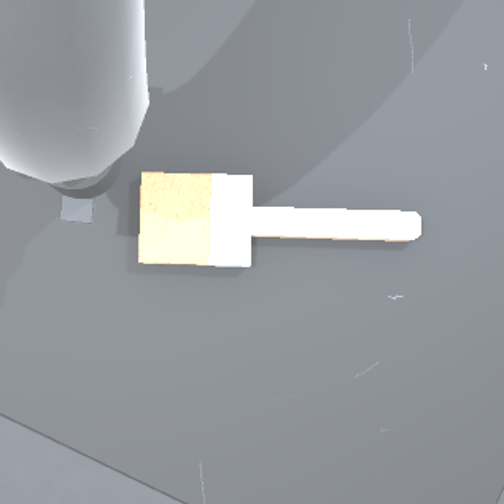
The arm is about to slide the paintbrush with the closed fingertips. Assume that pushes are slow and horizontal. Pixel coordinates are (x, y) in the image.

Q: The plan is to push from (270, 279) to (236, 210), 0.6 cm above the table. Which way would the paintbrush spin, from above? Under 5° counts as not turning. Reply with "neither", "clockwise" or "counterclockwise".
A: neither
